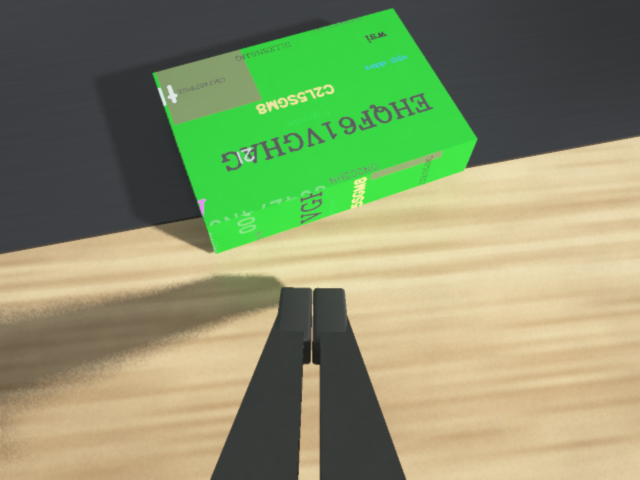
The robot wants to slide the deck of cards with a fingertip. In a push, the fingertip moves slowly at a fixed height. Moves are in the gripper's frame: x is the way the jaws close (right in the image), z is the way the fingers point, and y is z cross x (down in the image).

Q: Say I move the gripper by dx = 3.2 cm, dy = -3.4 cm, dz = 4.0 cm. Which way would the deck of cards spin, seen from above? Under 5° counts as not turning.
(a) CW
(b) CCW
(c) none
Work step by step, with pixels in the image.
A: The push goes from [312, 298] to [415, 147].
In the image, it goes mostly up.
The center of mass is at [310, 122].
The push's line passes right of the center of mass.
Pushing up, right of the center of mass, turns it counterclockwise.
Answer: b
